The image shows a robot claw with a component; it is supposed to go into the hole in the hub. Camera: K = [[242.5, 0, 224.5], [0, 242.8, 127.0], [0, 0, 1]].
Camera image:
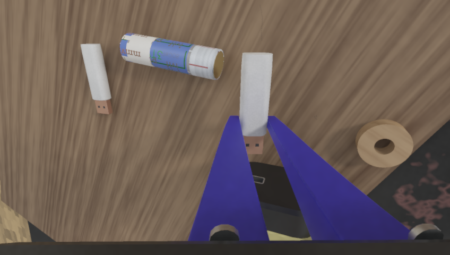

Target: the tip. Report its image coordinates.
(251, 152)
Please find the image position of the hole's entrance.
(252, 178)
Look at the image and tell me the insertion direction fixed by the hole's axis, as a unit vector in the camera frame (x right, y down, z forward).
[-0.01, 0.92, 0.39]
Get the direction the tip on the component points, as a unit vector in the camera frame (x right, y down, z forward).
[-0.01, 0.92, 0.39]
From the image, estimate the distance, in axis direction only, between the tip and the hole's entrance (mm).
17.0
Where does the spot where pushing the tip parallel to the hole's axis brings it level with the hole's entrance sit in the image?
(249, 177)
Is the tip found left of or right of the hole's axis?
Left
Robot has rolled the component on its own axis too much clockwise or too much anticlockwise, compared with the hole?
anticlockwise
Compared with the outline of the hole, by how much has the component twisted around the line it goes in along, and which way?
Anticlockwise, 20.8°.
